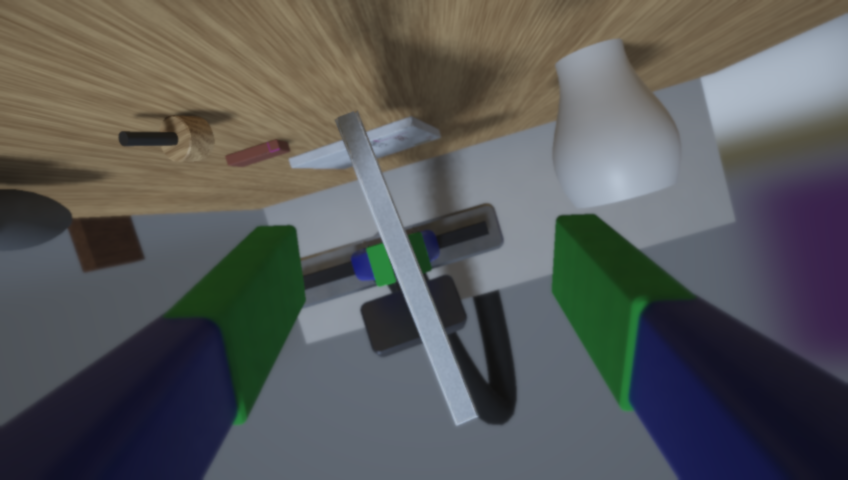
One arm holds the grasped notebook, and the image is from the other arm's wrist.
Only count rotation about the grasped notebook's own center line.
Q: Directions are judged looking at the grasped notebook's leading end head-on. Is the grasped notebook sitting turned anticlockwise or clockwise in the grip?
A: anticlockwise
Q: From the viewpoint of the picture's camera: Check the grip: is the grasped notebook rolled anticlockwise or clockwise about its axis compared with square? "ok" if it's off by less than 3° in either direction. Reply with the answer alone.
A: anticlockwise
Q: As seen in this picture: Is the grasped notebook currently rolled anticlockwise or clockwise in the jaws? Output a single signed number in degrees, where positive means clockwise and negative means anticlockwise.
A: -5
